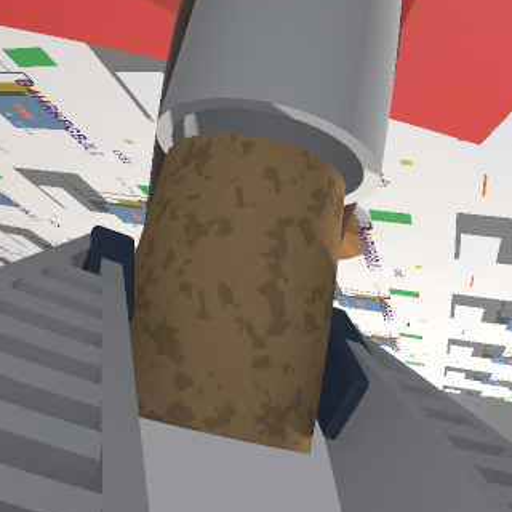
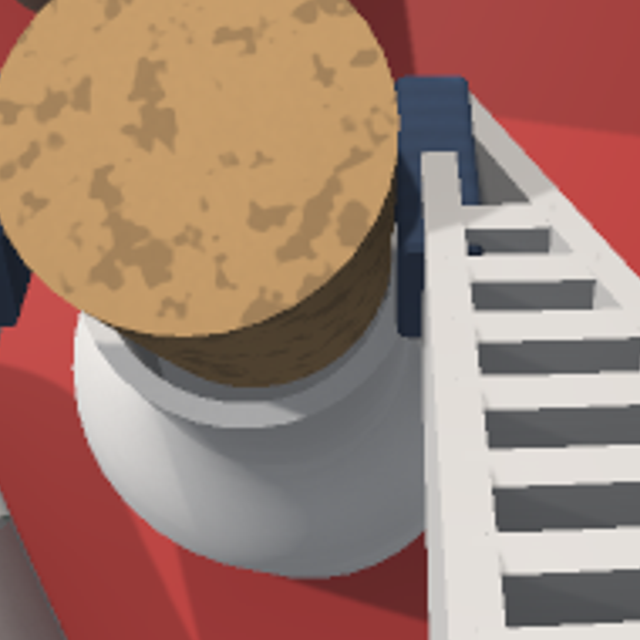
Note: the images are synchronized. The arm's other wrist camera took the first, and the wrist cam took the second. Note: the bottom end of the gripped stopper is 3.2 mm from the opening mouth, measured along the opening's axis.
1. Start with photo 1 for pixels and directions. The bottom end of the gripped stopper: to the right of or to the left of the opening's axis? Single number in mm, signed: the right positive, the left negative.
-1

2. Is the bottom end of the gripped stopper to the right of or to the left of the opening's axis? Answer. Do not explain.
left

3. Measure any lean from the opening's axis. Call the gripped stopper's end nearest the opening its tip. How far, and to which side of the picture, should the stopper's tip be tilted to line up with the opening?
3° to the right
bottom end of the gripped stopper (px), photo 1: (254, 177)
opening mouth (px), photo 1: (266, 160)
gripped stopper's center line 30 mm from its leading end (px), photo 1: (208, 389)
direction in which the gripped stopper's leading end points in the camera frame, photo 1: [0.25, -0.91, 0.32]
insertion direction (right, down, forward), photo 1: [0.30, -0.90, 0.32]
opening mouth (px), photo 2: (244, 257)
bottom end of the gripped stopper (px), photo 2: (253, 252)
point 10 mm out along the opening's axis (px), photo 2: (233, 230)
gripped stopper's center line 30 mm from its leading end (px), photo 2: (200, 153)
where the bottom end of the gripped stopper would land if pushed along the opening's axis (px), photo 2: (256, 260)
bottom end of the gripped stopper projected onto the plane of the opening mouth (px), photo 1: (259, 156)
